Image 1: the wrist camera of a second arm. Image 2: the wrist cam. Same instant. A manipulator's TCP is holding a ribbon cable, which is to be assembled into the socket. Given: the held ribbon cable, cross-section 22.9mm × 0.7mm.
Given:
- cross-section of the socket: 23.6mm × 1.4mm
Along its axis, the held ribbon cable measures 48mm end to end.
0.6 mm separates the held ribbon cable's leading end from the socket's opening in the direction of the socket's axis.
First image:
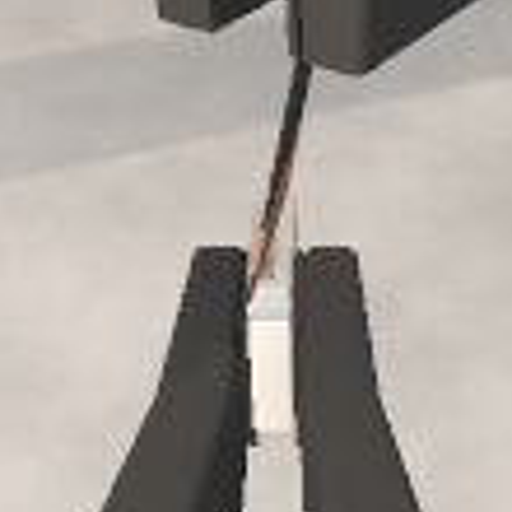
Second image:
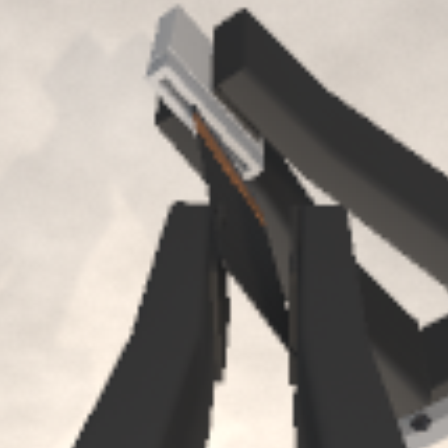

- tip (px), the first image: (266, 245)
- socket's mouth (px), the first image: (272, 218)
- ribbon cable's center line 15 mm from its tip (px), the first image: (289, 138)
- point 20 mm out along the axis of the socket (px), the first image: (268, 74)
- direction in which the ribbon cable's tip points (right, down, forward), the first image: [-0.19, 0.87, 0.46]
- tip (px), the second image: (226, 154)
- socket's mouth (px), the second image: (205, 126)
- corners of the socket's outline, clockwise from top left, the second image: (159, 81), (165, 77), (249, 168), (243, 172)
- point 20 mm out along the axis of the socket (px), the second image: (197, 195)
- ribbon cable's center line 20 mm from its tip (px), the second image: (239, 211)
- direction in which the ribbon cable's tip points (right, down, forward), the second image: [-0.19, -0.38, 0.90]
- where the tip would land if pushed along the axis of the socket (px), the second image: (226, 152)
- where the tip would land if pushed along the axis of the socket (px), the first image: (267, 250)

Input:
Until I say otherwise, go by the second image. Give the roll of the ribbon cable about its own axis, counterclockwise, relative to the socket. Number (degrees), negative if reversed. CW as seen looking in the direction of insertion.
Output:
-8

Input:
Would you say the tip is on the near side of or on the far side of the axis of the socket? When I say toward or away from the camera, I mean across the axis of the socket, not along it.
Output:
far side

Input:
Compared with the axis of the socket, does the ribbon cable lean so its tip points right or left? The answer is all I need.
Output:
left

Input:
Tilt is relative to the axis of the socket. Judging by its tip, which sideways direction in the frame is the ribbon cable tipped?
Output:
Left

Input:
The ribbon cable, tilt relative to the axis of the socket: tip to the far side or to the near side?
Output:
far side

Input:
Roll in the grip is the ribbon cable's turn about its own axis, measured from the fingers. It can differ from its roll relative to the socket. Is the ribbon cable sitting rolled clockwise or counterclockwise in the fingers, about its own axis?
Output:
counterclockwise
